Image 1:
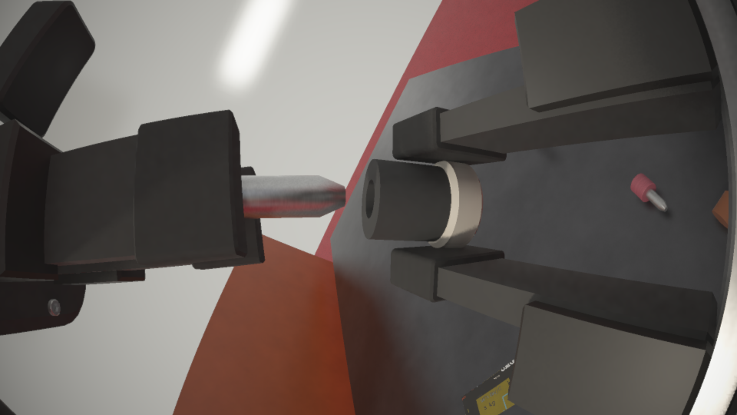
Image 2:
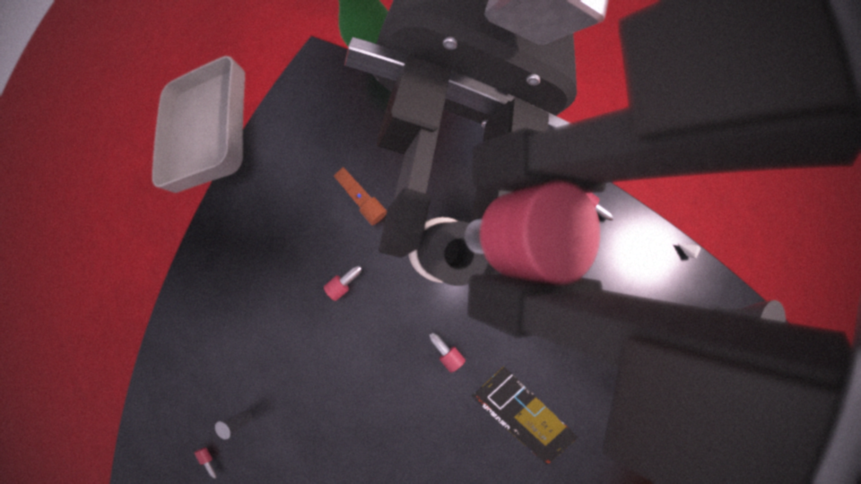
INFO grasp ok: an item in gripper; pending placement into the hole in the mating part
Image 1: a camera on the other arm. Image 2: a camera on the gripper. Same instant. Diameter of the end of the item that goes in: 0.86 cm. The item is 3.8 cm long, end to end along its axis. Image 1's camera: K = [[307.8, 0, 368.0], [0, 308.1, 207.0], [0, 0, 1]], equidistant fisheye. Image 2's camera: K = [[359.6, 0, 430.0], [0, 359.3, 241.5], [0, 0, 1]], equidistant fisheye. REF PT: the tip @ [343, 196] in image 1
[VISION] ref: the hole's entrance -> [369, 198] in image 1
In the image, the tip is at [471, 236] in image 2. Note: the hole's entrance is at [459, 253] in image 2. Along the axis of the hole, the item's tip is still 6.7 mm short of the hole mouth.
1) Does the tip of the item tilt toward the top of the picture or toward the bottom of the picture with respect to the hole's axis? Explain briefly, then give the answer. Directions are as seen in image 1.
Tip at [343, 196]
20 mm back along its center line: [246, 197]
If it were straight, that would be at [247, 189]
The difference has a component of 7.6 px toward the bottom of the picture
At about 4.96 px/mm, that's 7.6 / 4.96 = 1.5 mm
Its back end leans asin(1.5 / 20) = 4° that way, so its tip points toward the top of the picture
Final answer: Up

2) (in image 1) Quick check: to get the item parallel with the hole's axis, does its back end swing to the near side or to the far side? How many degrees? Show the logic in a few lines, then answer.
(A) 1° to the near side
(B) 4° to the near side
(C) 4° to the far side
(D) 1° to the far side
Tip at [343, 196]
20 mm back along its center line: [246, 197]
If it were straight, that would be at [247, 189]
The difference has a component of 1.2 px to the near side
At about 0.87 px/mm, that's 1.2 / 0.87 = 1.4 mm
Its back end leans asin(1.4 / 20) = 4° that way, so its tip points to the far side
Final answer: C

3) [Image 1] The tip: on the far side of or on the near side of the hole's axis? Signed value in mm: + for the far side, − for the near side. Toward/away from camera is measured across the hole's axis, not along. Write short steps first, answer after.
Image 1: tip at [343, 196], hole at [369, 198]
Image 2: tip at [471, 236], hole at [459, 253]
Let g be the gap along the axis, d the offset away from image 1's camera, and s the offset downward in image 1
s ≈ -0.2 mm
In image 1 it looks 5.4 mm out along the axis: 0.98 g + 0.22 d = 5.4
In image 2 it looks -5.1 mm across the axis (down is positive): 1.0 d + 0.05 s = -5.1
Solving: g = 6.7 mm, d = -5.1 mm
Final answer: -5.1

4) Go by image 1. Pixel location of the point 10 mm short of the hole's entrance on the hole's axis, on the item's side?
[326, 195]

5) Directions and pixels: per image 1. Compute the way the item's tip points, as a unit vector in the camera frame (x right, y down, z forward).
[0.96, -0.01, 0.28]

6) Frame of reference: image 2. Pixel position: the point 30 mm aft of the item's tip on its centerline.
[538, 233]

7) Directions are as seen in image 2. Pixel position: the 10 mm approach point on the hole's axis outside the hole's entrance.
[471, 256]

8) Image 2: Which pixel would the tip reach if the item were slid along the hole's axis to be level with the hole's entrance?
[463, 236]

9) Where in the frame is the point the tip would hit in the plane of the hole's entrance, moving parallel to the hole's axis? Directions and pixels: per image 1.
[375, 198]

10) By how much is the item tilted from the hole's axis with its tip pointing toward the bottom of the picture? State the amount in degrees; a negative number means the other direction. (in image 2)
3
